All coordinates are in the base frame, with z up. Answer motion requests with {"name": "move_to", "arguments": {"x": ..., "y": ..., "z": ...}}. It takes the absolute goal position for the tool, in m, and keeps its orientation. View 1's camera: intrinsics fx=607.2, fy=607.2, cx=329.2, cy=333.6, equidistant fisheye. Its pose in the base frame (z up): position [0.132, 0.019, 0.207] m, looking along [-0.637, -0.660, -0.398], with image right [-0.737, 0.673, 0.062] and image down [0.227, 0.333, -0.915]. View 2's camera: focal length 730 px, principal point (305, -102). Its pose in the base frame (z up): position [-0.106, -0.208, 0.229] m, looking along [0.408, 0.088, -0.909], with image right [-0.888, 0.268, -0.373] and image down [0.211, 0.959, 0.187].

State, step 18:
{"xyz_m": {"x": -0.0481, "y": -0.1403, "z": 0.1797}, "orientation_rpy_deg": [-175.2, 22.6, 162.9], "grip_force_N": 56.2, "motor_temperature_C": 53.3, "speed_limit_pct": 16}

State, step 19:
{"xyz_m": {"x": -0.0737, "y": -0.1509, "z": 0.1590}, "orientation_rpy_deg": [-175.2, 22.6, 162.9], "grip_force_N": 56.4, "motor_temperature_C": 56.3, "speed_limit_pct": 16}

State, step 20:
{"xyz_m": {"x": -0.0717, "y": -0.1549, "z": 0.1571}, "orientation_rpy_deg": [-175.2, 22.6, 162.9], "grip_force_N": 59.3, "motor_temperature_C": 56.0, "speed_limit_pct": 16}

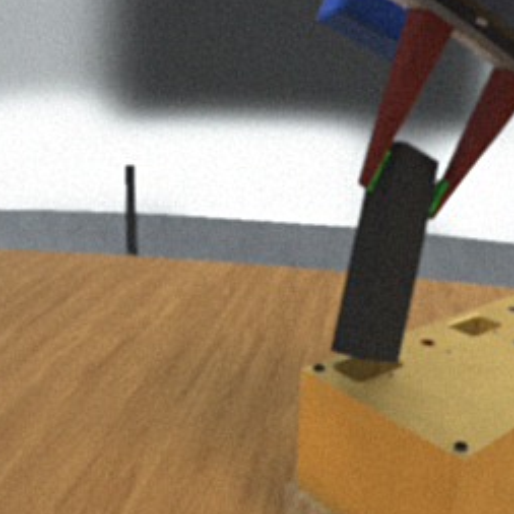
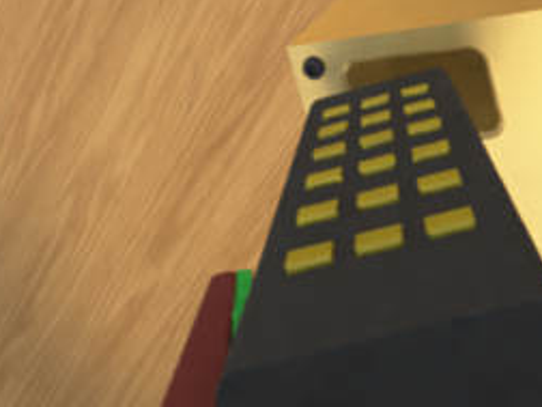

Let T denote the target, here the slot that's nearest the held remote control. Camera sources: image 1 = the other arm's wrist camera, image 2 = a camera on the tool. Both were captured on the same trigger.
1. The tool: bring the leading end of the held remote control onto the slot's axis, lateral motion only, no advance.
{"name": "move_to", "arguments": {"x": -0.0776, "y": -0.1571, "z": 0.1571}}

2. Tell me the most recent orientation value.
[-175.2, 22.6, 162.9]

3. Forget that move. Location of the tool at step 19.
{"x": -0.0737, "y": -0.1509, "z": 0.1590}

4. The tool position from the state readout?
{"x": -0.0717, "y": -0.1549, "z": 0.1571}

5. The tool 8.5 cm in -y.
{"name": "move_to", "arguments": {"x": -0.0717, "y": -0.2399, "z": 0.1571}}
